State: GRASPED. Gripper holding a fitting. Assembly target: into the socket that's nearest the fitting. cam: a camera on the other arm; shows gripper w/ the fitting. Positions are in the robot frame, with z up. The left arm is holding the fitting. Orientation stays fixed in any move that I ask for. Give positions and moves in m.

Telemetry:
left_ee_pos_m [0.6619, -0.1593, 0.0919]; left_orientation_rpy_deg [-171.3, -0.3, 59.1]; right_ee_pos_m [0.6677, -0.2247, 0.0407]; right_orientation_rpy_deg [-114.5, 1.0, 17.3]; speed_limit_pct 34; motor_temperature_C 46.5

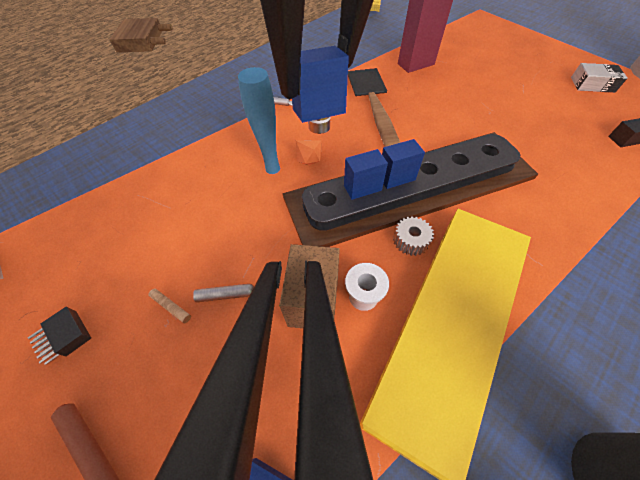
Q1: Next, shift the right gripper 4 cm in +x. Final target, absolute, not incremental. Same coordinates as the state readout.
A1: [0.7077, -0.2247, 0.0407]
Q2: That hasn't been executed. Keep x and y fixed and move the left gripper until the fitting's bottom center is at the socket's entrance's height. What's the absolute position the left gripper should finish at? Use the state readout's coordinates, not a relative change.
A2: [0.6619, -0.1593, 0.0370]
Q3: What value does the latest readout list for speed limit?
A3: 34%
